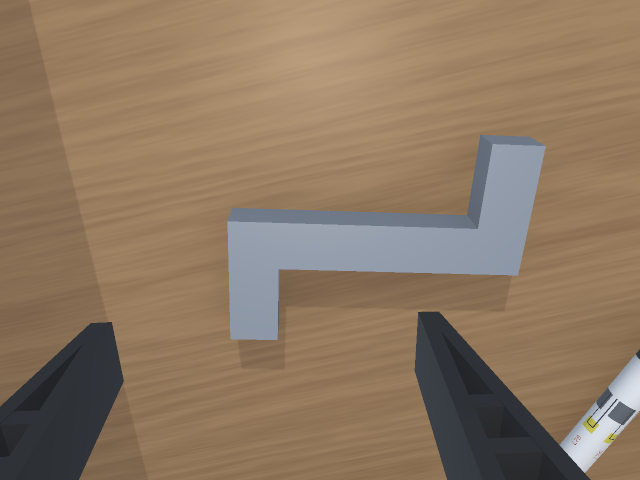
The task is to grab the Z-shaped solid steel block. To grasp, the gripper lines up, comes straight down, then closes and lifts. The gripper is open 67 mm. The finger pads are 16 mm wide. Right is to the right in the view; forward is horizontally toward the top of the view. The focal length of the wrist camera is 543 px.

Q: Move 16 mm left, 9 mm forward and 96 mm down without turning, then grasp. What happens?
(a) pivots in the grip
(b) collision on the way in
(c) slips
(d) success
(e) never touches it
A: e

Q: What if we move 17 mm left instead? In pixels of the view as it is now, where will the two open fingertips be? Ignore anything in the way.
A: [39, 353] and [339, 343]

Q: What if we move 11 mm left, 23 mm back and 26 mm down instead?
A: [120, 365] and [355, 356]
